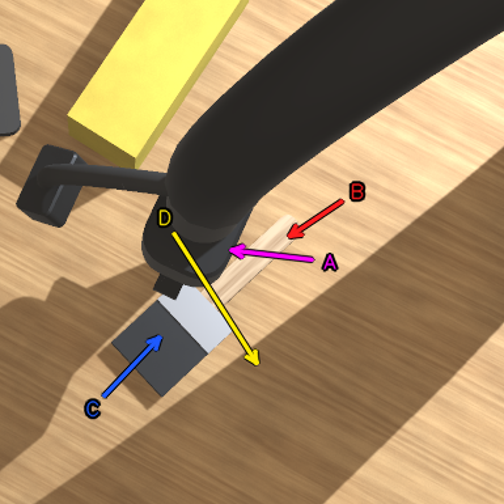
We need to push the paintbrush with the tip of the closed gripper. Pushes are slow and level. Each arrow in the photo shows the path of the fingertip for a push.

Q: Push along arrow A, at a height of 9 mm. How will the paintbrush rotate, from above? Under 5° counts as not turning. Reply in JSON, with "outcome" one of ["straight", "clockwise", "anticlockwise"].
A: {"outcome": "anticlockwise"}
